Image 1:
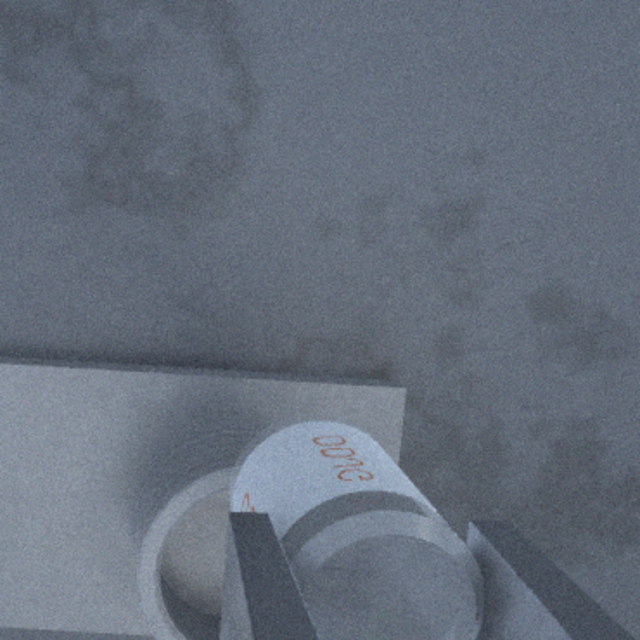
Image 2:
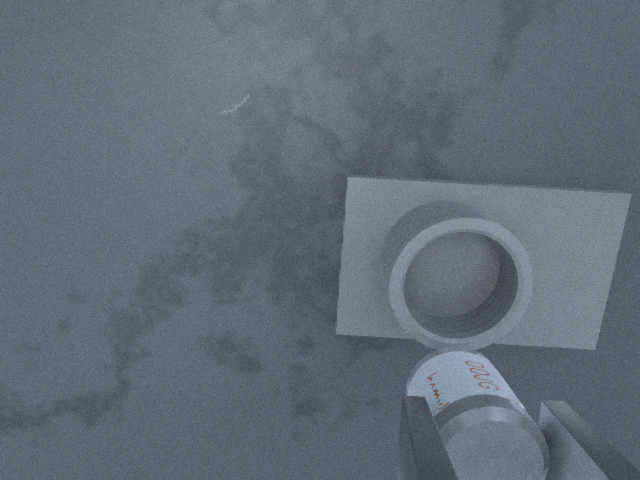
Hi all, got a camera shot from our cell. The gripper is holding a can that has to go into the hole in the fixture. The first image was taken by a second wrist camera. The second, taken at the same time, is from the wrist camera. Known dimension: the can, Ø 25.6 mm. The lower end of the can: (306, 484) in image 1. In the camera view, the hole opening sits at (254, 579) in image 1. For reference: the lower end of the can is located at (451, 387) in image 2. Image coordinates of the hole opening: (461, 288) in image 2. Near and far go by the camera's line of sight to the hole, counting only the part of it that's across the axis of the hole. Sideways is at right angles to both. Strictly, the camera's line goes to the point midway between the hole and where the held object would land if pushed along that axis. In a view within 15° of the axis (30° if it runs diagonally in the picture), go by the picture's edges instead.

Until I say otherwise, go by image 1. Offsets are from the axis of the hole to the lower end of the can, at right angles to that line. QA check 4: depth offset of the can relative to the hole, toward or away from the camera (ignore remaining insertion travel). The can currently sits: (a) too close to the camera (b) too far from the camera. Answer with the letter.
a

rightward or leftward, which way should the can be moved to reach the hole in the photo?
leftward

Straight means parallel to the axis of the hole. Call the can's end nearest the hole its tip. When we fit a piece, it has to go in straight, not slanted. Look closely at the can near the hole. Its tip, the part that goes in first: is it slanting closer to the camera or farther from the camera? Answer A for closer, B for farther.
A

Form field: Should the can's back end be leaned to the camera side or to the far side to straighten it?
The back end should be leaned 5° to the camera side.
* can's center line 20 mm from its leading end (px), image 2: (471, 427)
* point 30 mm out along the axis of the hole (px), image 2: (495, 334)
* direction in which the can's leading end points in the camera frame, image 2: [0.03, -0.19, 0.98]
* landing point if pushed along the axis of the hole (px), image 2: (439, 359)
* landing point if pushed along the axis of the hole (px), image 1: (285, 452)

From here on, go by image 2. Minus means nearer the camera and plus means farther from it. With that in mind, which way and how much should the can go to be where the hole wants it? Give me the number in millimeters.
-17.6 mm

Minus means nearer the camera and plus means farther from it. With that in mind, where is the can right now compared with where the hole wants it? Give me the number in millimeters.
+17.6 mm
